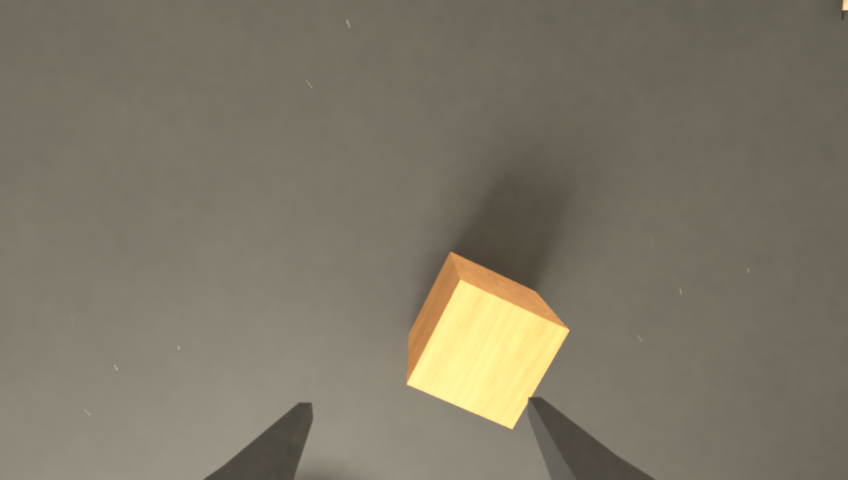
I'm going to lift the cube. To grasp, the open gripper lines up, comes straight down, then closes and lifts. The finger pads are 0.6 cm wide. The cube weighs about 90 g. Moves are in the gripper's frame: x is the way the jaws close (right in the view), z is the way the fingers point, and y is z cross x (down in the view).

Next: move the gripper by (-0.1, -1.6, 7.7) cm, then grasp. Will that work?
No.

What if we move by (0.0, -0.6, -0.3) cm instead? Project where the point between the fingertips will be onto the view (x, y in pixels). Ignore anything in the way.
(420, 394)

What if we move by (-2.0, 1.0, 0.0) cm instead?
(356, 439)

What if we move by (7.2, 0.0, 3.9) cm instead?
(598, 345)

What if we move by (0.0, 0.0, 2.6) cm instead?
(419, 365)

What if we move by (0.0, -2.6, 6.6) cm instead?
(417, 268)

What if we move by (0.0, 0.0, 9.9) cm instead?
(418, 298)

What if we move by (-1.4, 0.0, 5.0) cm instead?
(385, 338)
